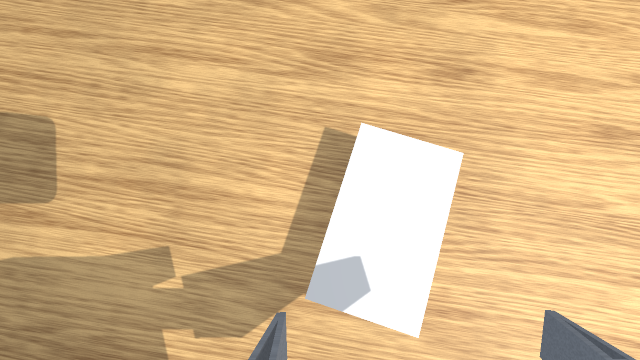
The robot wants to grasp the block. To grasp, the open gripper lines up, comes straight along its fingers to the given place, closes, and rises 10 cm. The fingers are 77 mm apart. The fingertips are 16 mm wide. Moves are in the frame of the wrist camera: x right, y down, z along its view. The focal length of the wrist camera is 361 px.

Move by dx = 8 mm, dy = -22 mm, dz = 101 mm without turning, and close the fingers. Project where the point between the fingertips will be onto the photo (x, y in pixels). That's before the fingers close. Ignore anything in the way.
(381, 221)

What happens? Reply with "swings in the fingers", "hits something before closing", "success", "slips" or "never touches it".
success

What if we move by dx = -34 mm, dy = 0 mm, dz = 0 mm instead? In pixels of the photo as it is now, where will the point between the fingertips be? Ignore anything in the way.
(302, 334)
